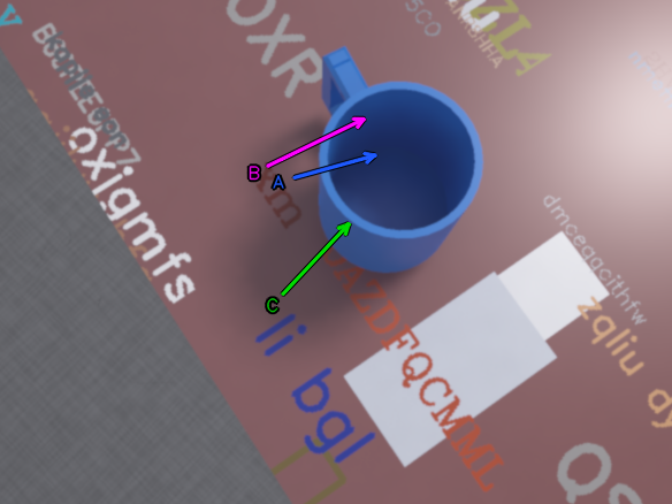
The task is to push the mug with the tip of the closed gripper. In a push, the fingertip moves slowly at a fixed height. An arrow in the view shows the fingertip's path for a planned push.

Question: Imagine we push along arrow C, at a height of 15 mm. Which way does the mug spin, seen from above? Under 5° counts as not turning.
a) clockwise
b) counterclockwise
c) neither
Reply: c
